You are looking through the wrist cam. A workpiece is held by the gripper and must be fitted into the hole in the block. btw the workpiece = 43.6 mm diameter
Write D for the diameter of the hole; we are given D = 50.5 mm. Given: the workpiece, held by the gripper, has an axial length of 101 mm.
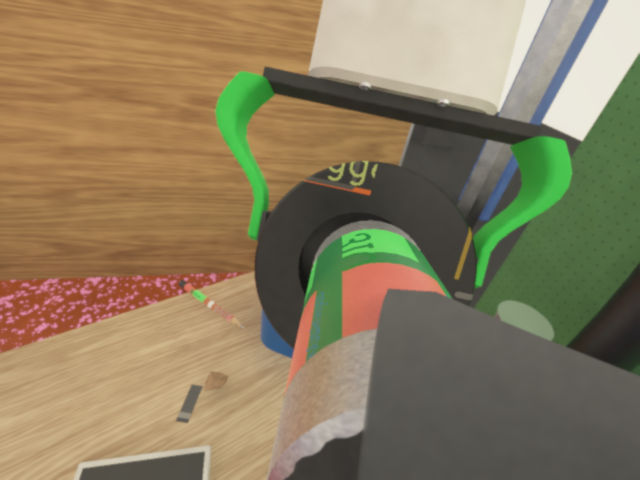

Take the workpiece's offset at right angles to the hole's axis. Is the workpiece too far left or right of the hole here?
right
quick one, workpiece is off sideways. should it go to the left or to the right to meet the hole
to the left
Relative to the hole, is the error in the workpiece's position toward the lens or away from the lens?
Toward the lens
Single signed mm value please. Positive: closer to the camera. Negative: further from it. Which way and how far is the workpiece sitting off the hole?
1.4
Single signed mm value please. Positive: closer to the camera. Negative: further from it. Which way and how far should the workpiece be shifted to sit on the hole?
-1.4
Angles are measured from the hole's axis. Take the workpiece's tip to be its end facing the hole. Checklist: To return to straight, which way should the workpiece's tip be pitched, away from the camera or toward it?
The tip should be pitched 7° away from the camera.
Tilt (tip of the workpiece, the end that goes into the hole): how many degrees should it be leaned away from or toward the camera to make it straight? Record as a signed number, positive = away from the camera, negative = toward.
7°
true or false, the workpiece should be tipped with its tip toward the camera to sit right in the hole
false
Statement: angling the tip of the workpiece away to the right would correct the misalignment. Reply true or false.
false
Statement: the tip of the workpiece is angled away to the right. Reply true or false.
true
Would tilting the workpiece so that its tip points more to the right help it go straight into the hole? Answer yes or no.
no
